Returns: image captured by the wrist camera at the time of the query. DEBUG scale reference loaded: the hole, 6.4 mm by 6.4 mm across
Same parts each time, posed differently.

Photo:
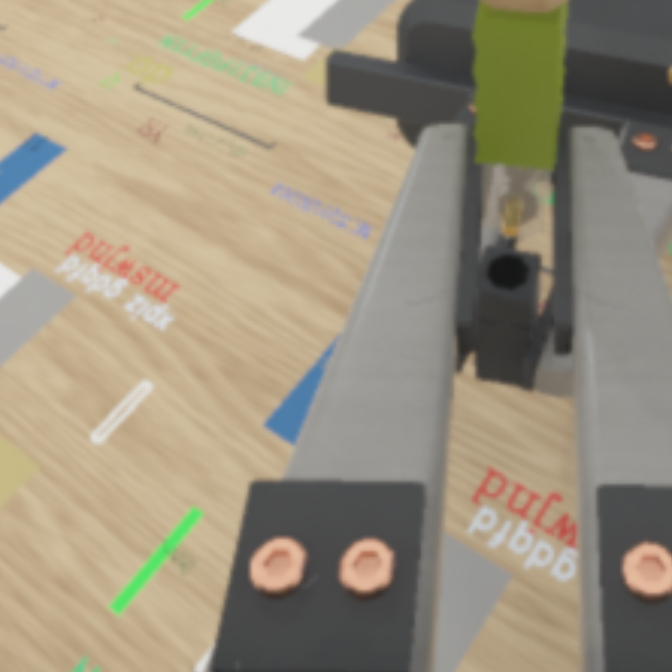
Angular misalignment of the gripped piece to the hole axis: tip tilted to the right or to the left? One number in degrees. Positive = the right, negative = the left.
0

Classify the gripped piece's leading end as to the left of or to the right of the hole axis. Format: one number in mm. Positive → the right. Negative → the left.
1
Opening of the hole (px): (507, 271)
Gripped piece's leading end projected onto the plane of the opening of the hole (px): (516, 261)

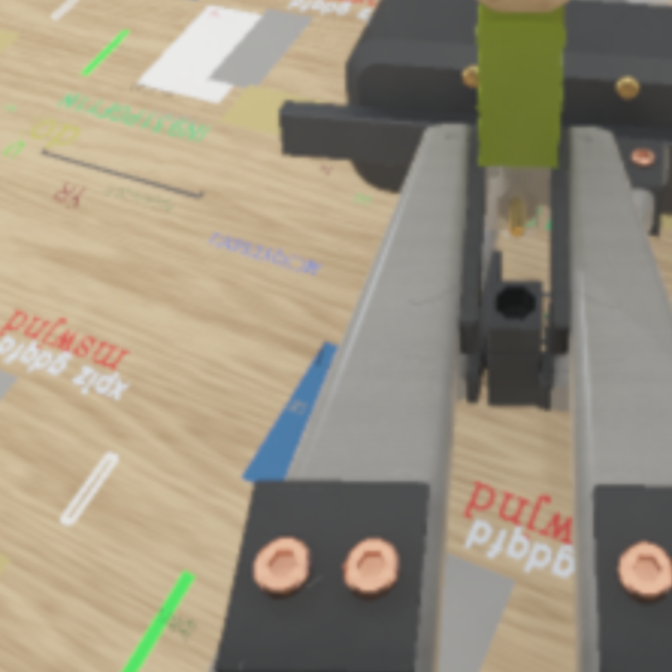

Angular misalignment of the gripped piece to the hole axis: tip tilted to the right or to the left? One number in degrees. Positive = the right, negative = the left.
0

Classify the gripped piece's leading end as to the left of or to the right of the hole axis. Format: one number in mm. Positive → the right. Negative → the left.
0
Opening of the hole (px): (515, 302)
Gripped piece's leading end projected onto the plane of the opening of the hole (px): (515, 302)

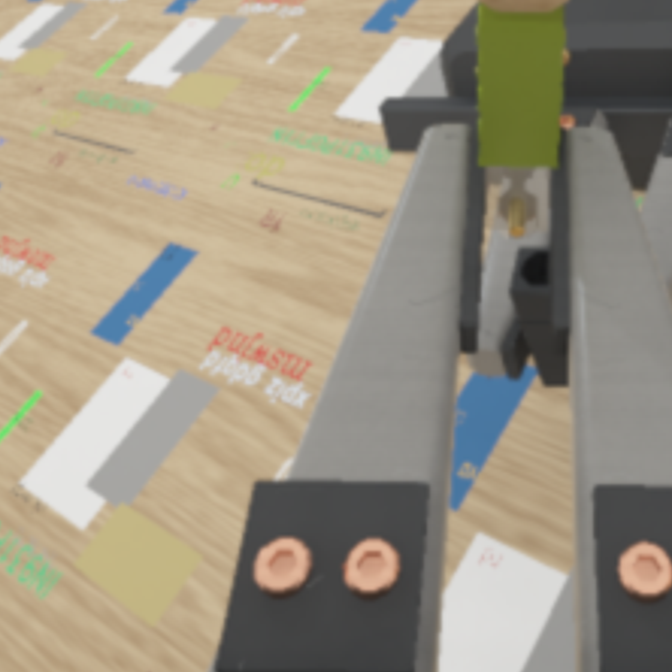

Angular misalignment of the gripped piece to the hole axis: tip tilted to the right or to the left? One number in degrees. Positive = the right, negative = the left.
-12

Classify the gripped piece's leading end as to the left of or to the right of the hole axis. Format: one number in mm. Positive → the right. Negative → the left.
-1
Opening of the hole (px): (541, 268)
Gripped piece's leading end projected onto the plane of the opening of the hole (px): (528, 258)

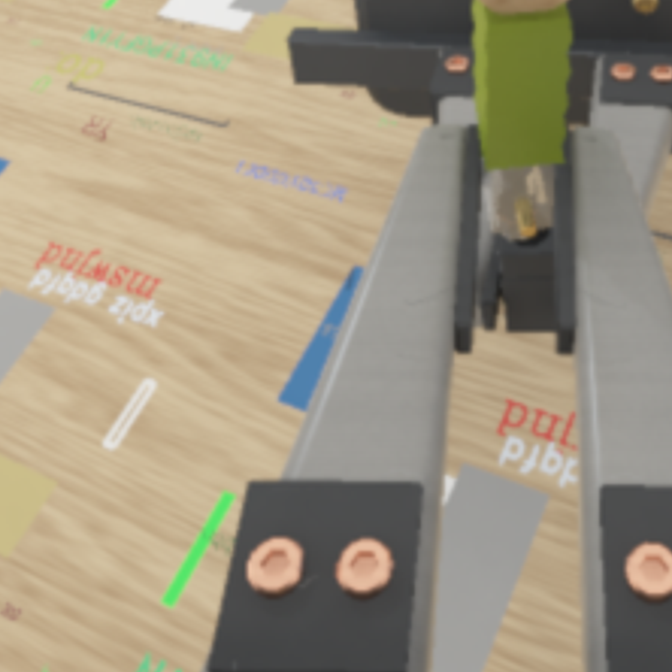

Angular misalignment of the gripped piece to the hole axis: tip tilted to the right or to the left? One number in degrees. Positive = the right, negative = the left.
-3

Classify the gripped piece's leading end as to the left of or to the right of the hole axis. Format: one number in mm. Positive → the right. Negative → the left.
-2
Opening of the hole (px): (528, 228)
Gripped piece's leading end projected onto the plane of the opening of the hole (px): (517, 247)
